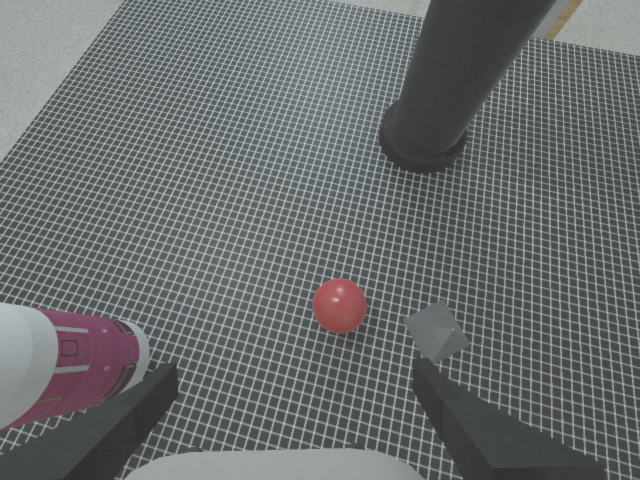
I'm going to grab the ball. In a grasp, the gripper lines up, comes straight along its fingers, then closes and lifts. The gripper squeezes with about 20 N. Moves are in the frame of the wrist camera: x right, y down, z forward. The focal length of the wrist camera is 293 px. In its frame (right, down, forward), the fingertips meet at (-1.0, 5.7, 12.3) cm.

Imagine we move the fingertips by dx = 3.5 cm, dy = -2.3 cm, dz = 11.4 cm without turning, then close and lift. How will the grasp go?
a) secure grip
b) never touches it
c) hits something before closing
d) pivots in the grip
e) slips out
e

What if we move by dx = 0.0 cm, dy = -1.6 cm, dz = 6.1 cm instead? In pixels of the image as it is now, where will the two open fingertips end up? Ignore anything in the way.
(225, 307) and (382, 304)

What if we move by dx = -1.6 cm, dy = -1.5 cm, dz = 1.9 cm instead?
(164, 330) and (368, 326)

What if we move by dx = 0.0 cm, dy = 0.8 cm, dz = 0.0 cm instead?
(178, 397) and (412, 392)

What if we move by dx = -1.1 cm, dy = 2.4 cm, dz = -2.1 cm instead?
(116, 477) and (399, 470)
